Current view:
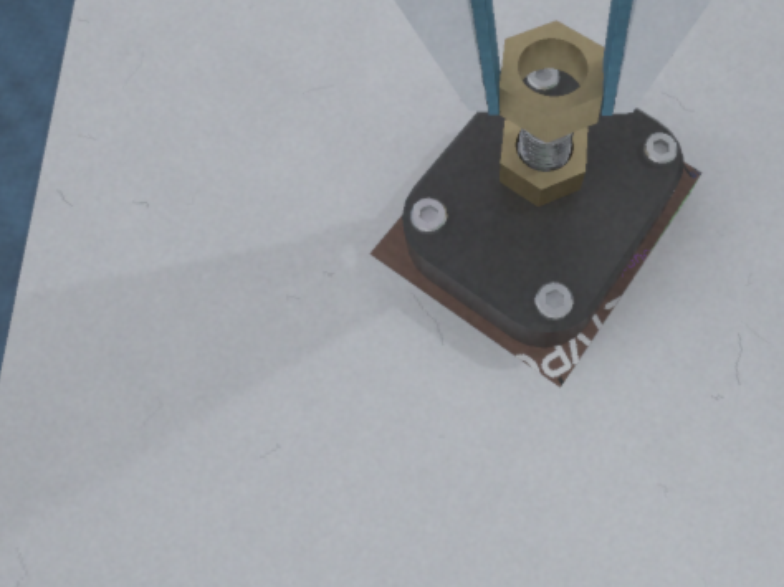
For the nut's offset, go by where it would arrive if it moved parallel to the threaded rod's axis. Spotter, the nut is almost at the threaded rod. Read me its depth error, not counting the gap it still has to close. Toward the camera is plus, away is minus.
+1.3 mm

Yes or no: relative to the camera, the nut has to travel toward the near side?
No
